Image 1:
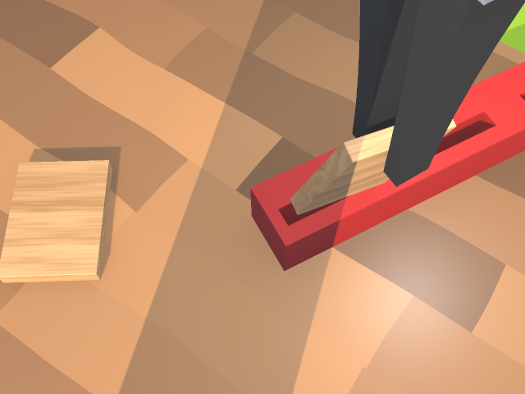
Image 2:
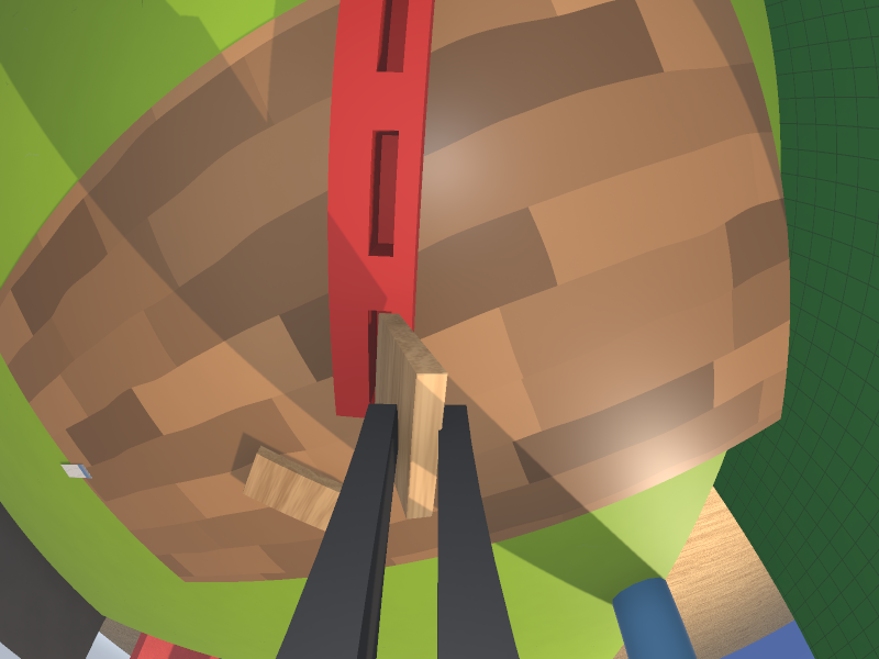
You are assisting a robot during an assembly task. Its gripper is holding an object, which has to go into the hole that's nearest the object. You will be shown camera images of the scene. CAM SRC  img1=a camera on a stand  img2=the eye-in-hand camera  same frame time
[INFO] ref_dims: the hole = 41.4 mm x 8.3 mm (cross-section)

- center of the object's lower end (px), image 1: [338, 191]
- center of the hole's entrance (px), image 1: [328, 195]
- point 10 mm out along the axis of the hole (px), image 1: [330, 183]
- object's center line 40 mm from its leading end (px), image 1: [381, 152]
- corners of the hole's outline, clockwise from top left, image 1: [277, 209], [366, 167], [377, 182], [288, 225]
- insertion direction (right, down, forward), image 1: [0.00, 0.49, 0.87]
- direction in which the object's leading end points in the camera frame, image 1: [-0.26, 0.31, 0.91]
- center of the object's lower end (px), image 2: [385, 368]
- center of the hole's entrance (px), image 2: [379, 363]
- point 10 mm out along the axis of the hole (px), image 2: [375, 376]
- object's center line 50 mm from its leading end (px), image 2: [420, 443]
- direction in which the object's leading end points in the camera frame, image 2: [-0.29, -0.27, 0.92]
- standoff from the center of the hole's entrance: 7.0 mm
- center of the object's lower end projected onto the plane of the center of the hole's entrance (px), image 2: [387, 359]
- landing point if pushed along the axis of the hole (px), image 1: [336, 199]
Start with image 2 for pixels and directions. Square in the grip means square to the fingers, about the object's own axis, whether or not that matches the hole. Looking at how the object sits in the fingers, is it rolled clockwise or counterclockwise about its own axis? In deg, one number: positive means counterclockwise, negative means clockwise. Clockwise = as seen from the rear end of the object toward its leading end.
-5
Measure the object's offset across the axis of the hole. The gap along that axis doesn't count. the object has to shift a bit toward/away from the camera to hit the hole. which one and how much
away, 2.5 mm
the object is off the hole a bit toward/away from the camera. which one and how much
toward, 2.5 mm
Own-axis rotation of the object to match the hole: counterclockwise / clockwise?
counterclockwise
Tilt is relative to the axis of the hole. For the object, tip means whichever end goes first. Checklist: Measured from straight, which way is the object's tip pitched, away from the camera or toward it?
The tip is pitched 12° away from the camera.
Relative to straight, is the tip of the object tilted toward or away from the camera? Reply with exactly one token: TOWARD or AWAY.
AWAY
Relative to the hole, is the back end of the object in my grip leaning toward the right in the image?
Yes
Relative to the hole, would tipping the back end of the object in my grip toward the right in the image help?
No
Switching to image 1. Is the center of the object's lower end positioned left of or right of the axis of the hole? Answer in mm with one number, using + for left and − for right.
-3.4
